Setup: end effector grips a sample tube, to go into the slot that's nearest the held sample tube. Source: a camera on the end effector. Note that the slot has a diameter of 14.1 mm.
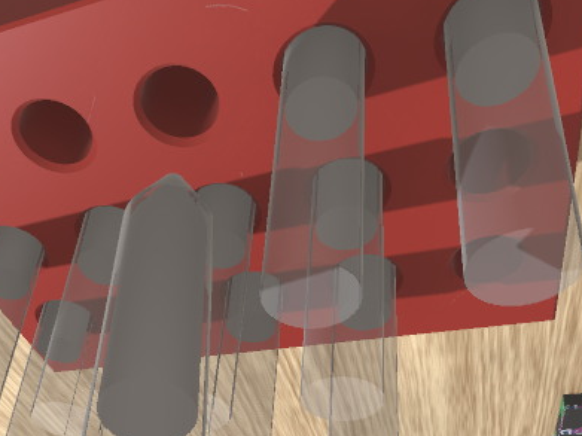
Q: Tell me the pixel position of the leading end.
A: (173, 182)
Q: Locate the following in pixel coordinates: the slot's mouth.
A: (179, 107)
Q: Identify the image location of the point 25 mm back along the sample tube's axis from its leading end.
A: (161, 283)
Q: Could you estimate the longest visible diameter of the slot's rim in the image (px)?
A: 81
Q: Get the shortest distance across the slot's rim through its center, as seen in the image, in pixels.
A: 70
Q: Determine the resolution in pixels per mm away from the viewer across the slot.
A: 5.0
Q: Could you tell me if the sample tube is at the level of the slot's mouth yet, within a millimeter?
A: No
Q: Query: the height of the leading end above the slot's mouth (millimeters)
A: 23.1
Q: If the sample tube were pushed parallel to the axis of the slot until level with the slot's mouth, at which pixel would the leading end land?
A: (191, 89)
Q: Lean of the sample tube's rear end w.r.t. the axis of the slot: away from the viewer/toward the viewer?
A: Toward
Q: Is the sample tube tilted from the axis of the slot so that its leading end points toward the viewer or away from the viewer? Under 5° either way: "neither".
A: Away
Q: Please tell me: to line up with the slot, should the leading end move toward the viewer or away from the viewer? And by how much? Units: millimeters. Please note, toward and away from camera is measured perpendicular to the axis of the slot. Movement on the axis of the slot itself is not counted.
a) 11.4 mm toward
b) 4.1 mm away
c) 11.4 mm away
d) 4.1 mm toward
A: b
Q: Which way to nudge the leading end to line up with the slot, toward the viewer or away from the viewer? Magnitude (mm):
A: 4.1 mm away
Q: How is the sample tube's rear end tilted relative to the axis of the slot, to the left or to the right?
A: Right
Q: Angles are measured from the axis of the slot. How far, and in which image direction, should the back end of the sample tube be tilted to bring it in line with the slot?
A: 2° to the left
